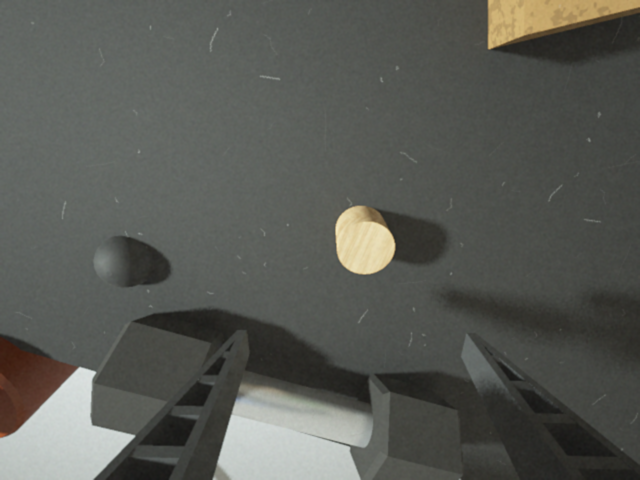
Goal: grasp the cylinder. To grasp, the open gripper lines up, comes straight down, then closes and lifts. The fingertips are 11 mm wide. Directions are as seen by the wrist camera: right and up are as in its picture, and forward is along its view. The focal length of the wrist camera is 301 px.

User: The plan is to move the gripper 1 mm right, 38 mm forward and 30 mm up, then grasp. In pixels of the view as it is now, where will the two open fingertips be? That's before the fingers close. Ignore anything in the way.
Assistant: (268, 254) and (427, 256)

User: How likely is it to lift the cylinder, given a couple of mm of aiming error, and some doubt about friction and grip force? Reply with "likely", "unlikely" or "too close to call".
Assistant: too close to call

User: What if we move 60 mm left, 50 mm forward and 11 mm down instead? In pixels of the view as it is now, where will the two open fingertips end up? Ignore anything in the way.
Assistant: (155, 330) and (302, 332)

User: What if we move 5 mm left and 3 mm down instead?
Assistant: (234, 350) and (449, 353)
